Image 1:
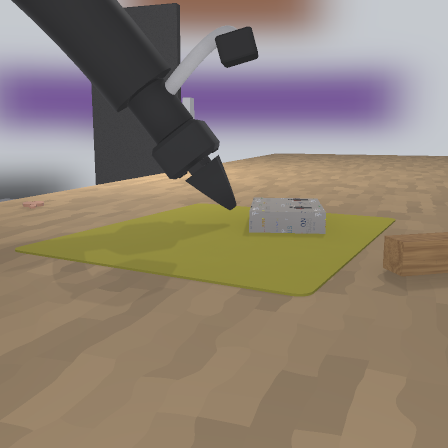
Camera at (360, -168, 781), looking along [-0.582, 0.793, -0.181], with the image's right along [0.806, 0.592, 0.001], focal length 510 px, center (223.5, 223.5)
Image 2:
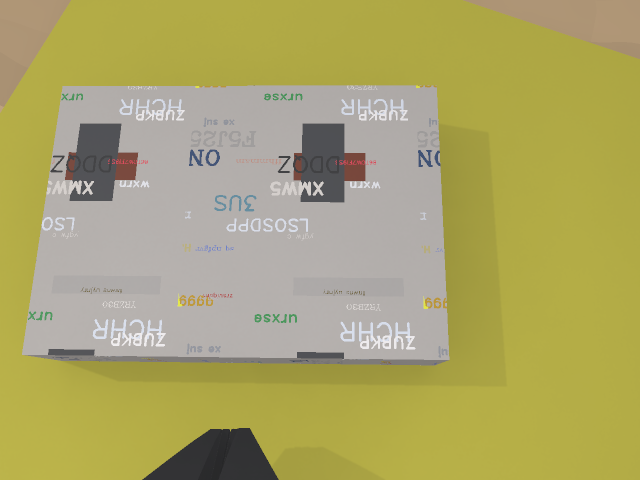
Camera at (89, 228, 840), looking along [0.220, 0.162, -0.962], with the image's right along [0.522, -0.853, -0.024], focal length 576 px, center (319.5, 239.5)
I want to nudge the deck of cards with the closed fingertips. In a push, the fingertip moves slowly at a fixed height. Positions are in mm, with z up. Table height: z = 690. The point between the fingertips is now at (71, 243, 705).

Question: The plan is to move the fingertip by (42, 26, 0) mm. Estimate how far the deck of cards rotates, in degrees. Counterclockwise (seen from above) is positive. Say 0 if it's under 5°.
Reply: 0

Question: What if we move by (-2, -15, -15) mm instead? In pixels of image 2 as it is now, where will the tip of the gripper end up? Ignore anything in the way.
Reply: (287, 479)

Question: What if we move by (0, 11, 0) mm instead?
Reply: (190, 413)

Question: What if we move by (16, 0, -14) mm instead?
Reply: (277, 379)

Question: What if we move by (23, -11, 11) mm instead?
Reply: (329, 373)

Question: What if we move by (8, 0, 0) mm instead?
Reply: (251, 409)

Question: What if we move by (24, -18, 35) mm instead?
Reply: (363, 386)
